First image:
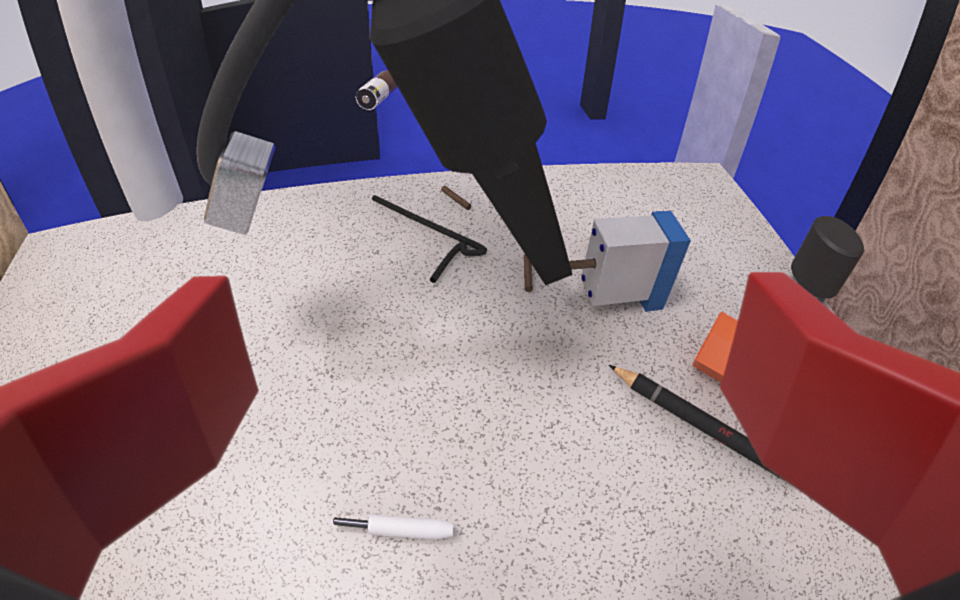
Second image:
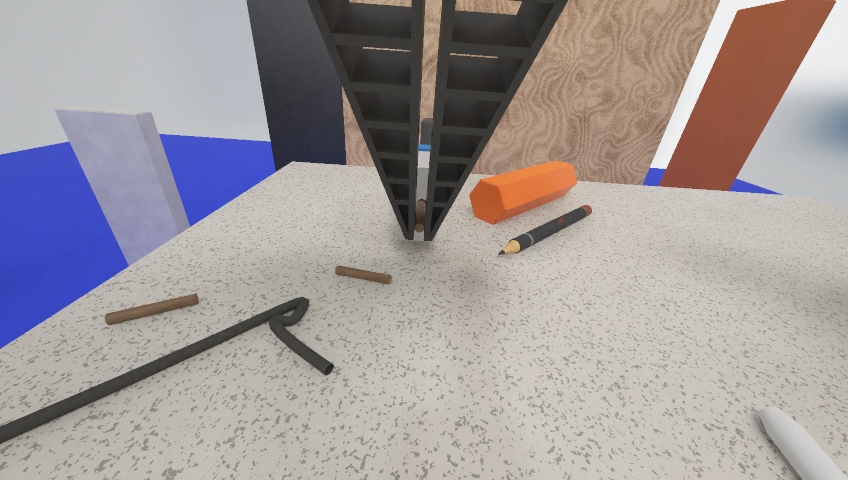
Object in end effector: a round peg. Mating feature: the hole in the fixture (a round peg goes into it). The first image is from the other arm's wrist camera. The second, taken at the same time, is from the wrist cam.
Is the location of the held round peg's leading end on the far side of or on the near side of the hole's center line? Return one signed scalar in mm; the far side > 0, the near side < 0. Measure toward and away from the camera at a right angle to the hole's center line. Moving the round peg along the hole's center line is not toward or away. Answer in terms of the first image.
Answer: +0.5
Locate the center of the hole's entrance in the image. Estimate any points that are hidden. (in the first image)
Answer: [594, 263]
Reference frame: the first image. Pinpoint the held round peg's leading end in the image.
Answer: [593, 263]
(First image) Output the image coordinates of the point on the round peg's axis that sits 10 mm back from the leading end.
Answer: [578, 264]
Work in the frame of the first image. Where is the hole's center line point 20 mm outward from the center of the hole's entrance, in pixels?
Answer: [562, 266]
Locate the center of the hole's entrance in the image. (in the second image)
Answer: [421, 204]
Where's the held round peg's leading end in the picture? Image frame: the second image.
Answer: [420, 204]
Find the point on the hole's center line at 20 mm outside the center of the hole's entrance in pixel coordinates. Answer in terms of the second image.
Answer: [420, 217]
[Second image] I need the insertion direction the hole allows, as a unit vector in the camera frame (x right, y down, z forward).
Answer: [0.01, -0.48, 0.88]
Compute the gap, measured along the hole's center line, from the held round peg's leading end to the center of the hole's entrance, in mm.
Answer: 0.2
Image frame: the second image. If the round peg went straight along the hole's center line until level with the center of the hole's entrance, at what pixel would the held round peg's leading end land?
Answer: [420, 204]
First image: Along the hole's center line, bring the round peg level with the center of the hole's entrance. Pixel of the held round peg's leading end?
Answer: [594, 263]
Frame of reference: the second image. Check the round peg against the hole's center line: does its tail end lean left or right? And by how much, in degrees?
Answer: 0°
